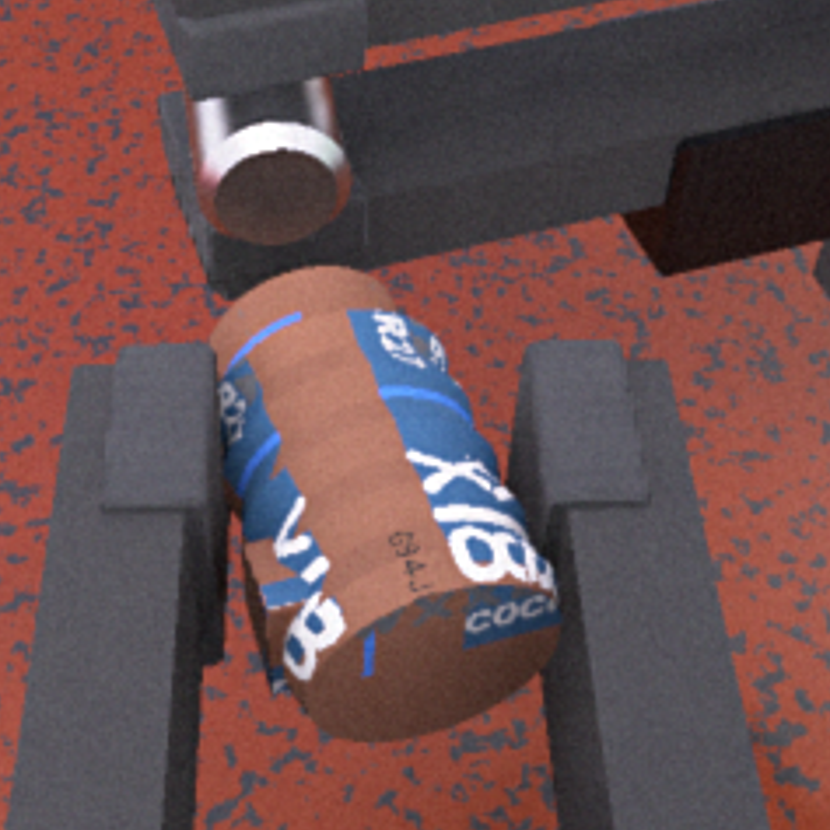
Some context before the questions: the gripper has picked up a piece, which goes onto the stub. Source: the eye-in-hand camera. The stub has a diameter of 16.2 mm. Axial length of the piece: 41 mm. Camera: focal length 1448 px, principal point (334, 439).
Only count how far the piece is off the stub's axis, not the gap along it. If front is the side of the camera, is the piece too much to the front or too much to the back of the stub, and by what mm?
Too much to the back, 8.8 mm.
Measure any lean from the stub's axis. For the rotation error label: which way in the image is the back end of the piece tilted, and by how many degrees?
Right, 9°
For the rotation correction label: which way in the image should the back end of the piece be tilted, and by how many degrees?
Left, 9°
